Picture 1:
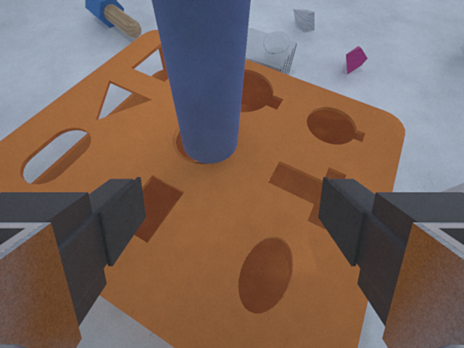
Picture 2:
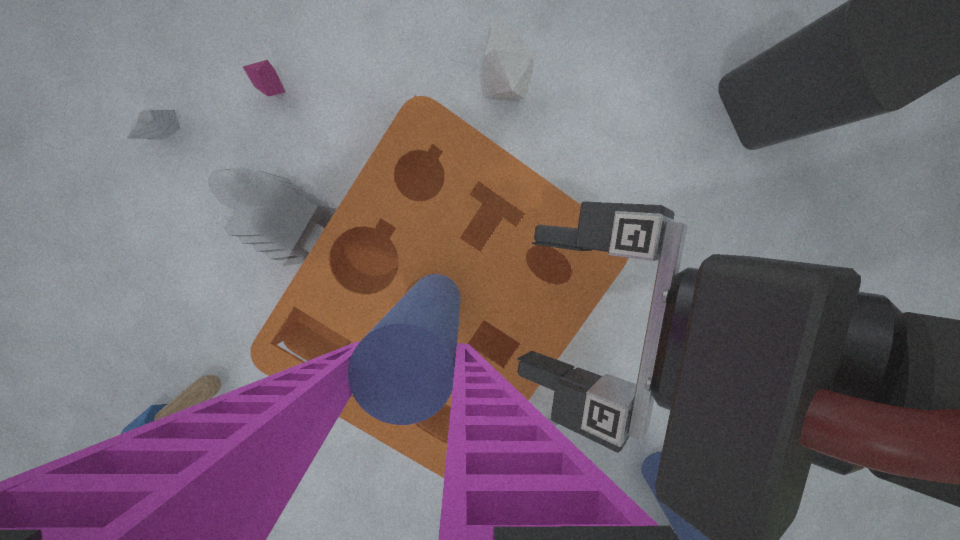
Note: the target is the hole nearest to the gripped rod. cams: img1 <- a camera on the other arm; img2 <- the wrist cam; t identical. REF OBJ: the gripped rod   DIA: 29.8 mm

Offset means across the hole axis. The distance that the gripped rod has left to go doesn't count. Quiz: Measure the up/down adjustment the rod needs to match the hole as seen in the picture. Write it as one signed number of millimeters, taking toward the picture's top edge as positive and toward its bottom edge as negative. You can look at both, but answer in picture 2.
-3.8 mm
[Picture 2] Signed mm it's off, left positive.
-3.4 mm
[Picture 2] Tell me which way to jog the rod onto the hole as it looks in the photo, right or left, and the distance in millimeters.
Left, 3.4 millimeters
